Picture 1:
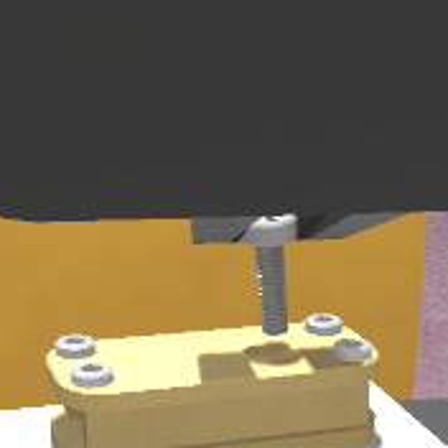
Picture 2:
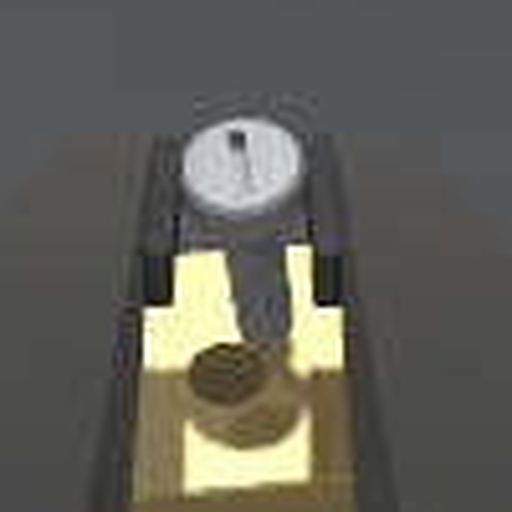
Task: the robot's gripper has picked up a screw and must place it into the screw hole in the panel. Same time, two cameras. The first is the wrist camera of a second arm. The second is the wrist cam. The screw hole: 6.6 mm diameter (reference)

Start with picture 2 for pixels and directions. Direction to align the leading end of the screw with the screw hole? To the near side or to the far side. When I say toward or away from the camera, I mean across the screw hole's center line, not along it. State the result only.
Near side
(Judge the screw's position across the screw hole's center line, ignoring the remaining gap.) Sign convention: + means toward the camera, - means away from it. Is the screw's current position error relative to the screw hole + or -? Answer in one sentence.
The error is -.
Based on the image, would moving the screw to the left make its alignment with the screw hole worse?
No
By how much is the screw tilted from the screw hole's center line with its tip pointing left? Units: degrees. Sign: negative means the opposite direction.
-6
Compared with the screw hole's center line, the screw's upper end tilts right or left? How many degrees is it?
6° left
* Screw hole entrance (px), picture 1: (261, 351)
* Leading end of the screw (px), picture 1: (275, 330)
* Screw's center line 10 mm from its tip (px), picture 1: (271, 276)
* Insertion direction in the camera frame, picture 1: [-0.03, 0.89, 0.46]
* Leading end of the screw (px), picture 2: (265, 322)
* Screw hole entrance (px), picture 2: (227, 373)
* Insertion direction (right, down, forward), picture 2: [-0.04, 0.66, 0.75]
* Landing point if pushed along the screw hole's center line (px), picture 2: (265, 341)
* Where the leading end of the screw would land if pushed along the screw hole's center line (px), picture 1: (275, 344)
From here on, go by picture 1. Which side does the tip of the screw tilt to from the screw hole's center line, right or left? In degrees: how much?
5° right
